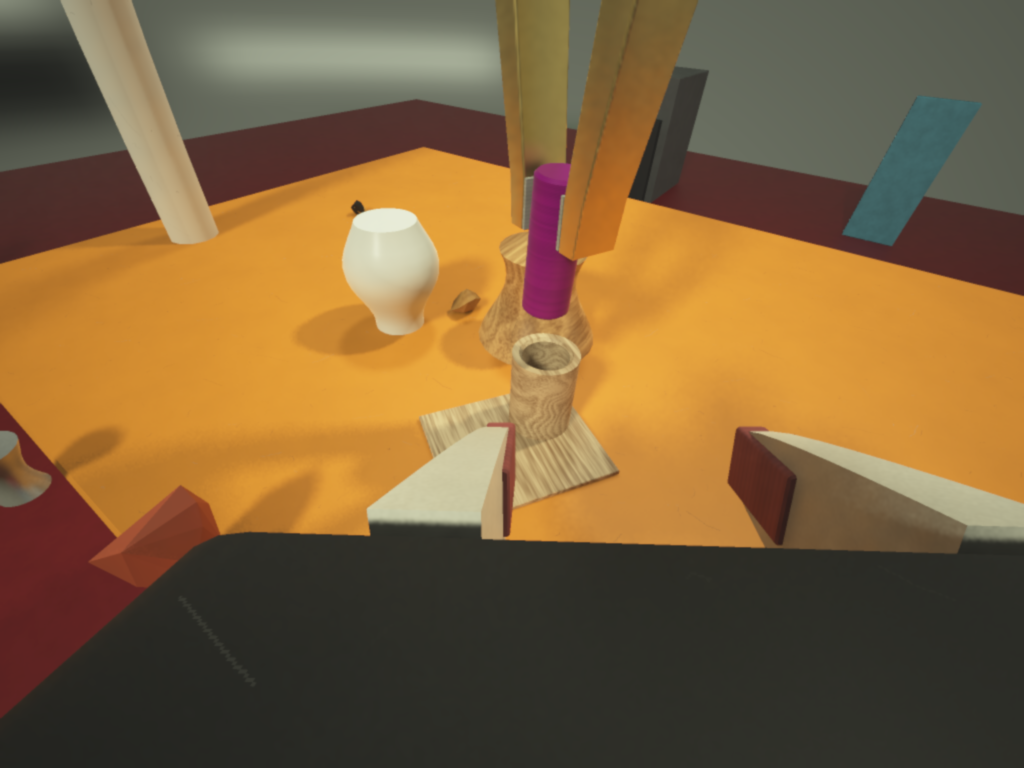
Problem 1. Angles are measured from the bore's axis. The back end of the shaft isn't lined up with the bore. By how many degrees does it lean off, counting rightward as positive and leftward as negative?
+2°

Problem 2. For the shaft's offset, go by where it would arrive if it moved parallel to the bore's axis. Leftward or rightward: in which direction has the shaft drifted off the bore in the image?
Leftward

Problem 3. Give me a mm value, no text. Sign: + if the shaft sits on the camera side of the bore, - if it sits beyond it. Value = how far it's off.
-2.4

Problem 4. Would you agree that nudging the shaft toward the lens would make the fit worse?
No

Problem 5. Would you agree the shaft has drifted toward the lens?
No

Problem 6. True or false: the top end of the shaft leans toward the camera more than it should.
True

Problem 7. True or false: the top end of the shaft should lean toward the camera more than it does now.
False

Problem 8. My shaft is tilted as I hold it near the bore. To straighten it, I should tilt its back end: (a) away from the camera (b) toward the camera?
a
